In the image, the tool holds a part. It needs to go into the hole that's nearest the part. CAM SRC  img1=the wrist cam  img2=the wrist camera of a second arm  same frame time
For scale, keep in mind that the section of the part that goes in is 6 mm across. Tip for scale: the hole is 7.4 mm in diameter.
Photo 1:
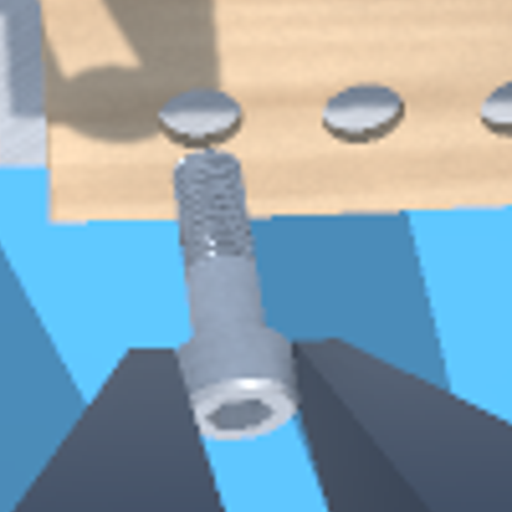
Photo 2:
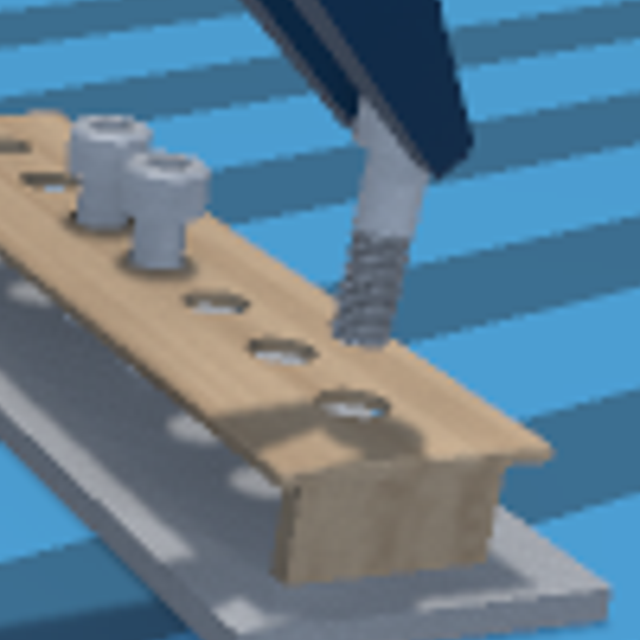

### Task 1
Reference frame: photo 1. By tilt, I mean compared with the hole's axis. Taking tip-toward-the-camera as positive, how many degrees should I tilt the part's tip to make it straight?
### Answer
-6 degrees
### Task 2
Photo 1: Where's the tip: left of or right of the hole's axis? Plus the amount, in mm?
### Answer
Right, 0.1 mm
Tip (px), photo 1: [206, 169]
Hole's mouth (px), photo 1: [201, 119]
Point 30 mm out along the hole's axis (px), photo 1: [226, 401]
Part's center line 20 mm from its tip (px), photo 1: [234, 373]
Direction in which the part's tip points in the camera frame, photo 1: [-0.08, -0.69, 0.72]
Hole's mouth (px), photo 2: [353, 402]
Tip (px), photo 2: [357, 339]
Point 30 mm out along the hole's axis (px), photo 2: [404, 96]
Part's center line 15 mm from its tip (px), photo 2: [393, 184]
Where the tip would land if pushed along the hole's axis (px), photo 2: [347, 403]
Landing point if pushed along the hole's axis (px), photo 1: [201, 114]
